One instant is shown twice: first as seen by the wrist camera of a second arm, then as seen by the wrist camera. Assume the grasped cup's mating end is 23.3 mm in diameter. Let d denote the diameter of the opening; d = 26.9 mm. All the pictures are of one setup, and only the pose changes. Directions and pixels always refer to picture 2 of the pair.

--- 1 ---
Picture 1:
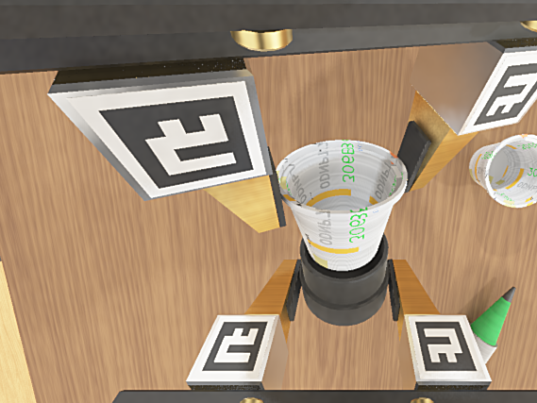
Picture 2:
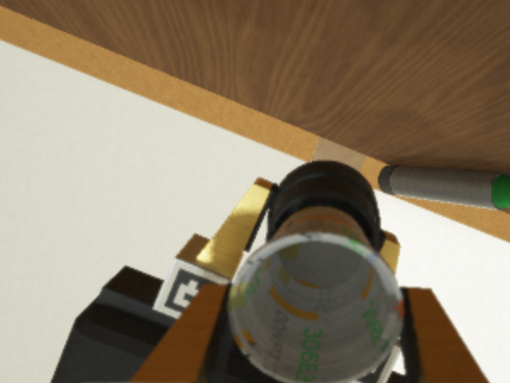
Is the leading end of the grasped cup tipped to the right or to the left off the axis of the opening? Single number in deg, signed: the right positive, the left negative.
0.0
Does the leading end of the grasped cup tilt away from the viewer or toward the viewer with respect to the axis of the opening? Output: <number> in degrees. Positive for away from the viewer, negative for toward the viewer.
0.2
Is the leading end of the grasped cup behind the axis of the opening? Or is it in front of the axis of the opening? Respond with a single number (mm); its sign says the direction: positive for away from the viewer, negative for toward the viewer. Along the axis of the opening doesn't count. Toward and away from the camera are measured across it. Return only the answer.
0
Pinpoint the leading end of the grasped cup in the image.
(320, 249)

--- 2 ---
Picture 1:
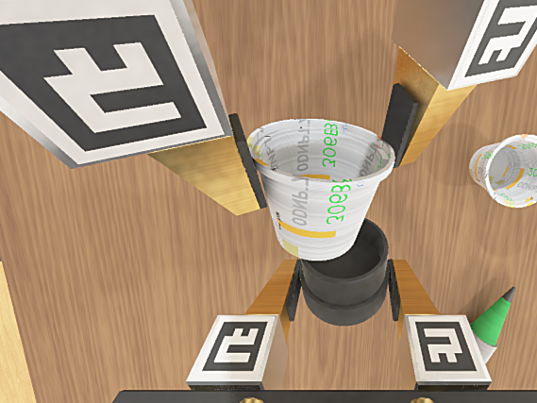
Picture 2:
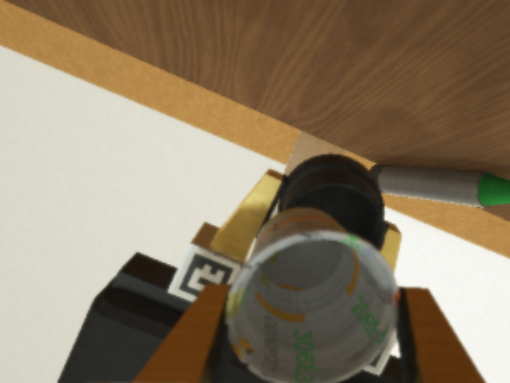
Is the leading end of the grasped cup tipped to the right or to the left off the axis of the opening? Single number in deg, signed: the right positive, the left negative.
-8.2
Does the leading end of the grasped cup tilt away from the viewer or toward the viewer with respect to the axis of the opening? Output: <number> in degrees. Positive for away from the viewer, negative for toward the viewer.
0.5
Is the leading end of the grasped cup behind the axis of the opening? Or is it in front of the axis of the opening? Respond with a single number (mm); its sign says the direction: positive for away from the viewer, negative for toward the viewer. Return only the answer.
0
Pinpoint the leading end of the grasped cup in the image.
(300, 250)

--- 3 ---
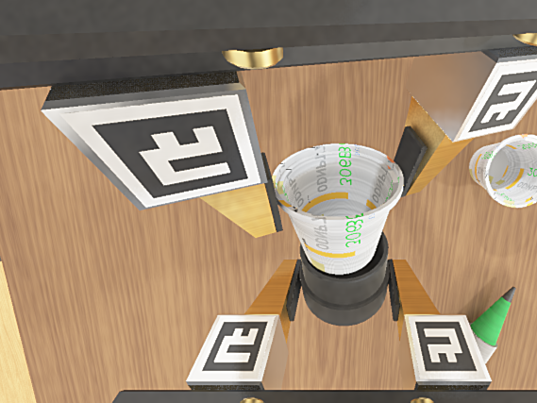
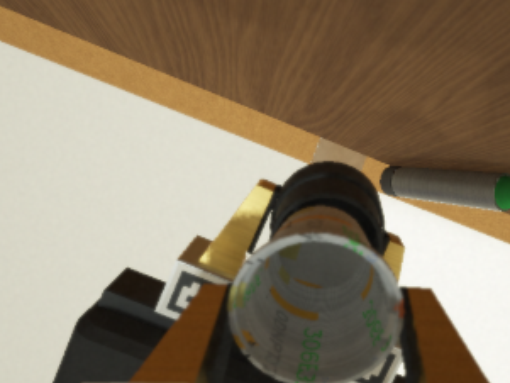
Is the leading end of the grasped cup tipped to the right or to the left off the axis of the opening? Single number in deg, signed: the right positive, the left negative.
0.1
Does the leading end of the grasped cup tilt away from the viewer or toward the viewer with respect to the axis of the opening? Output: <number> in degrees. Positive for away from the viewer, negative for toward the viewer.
-0.3
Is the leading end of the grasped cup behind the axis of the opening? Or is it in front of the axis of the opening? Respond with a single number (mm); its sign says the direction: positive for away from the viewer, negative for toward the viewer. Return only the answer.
0
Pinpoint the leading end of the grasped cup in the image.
(320, 248)
